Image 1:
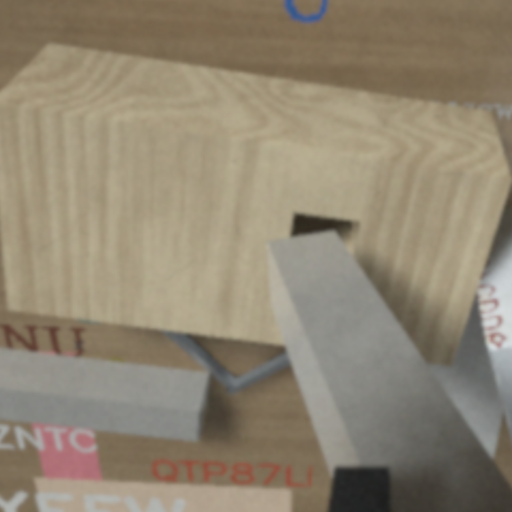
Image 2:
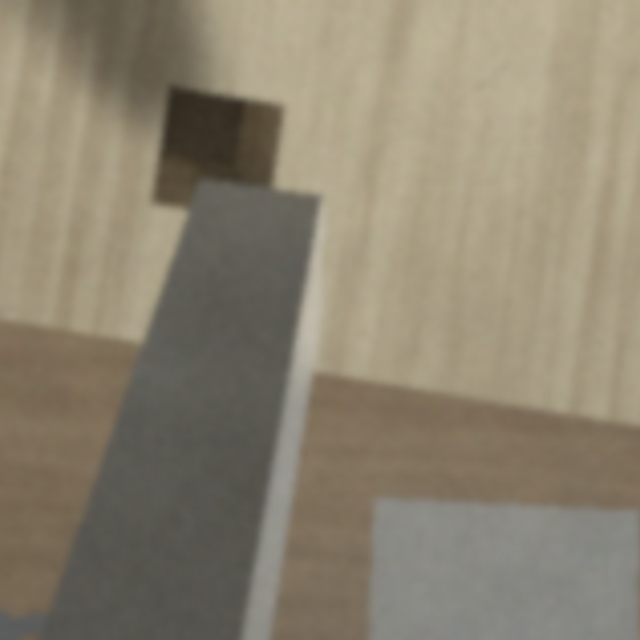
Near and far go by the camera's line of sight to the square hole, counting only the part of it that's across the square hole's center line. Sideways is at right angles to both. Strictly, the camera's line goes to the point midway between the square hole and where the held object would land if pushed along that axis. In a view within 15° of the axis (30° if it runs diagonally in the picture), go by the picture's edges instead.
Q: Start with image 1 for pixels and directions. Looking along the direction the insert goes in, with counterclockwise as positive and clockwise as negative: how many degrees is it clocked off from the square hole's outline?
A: 9.5°

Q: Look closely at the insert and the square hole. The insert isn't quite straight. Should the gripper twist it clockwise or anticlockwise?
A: clockwise

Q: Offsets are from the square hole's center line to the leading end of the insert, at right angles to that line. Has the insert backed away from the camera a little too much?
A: No

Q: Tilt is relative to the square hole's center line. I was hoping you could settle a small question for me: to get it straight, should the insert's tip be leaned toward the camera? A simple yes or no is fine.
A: Yes

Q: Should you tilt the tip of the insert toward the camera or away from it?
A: toward

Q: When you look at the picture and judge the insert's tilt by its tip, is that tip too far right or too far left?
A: The tip is too far left.

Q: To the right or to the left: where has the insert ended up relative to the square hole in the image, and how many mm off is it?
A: To the left, 2.9 mm

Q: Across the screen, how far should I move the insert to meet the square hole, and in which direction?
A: 2.9 mm to the right

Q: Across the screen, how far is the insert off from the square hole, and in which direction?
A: 2.9 mm to the left
